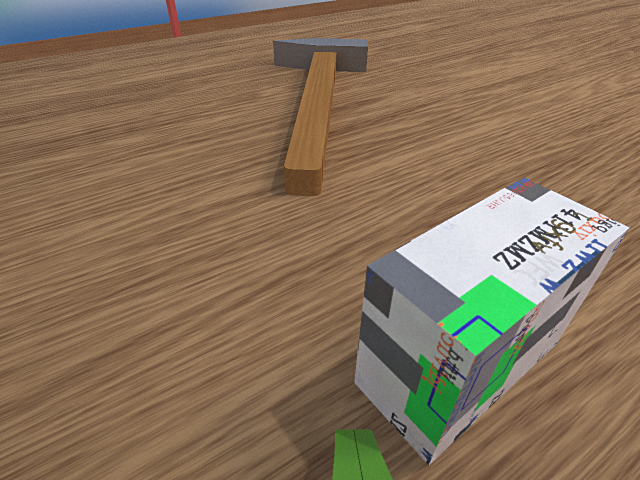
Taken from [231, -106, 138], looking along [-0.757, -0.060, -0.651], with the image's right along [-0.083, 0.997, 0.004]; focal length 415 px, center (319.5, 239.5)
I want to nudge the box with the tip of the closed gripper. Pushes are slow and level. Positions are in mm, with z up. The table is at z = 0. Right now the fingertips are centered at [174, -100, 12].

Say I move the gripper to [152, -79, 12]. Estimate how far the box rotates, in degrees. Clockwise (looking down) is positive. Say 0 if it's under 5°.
0

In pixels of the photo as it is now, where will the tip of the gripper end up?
[416, 375]

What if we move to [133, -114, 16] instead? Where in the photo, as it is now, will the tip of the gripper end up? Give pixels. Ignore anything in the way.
[318, 317]

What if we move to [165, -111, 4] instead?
[318, 417]
